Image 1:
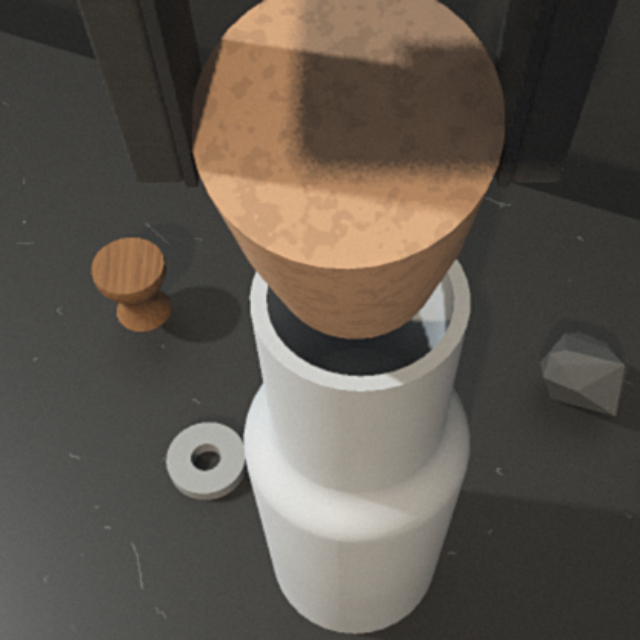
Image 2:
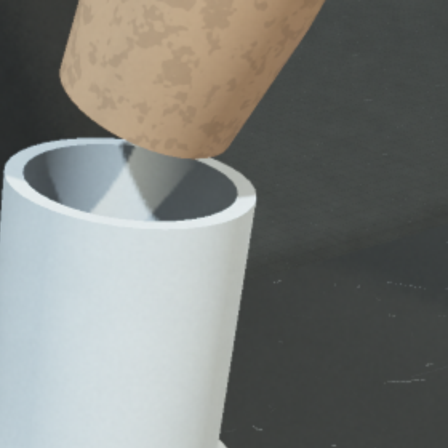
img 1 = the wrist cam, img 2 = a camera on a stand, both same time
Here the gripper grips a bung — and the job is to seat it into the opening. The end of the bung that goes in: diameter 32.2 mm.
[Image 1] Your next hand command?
Swing the bung's top 19.1 deg away from the viewer, pivoting on its bottom. Shift the bung 1 mm to the right and 2 mm away from the viewer. Then guide it straight in.
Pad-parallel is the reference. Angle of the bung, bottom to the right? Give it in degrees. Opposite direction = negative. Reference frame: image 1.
1.9
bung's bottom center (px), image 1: [355, 255]
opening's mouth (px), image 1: [360, 296]
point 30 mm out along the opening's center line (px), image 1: [363, 168]
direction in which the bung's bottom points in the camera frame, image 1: [0.03, 0.16, 0.99]
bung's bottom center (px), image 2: [146, 103]
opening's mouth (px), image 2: [130, 180]
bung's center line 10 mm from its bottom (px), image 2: [173, 45]
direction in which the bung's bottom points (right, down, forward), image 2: [-0.37, 0.73, 0.58]
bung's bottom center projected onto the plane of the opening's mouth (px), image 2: [136, 184]
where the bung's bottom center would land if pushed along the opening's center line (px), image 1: [355, 302]
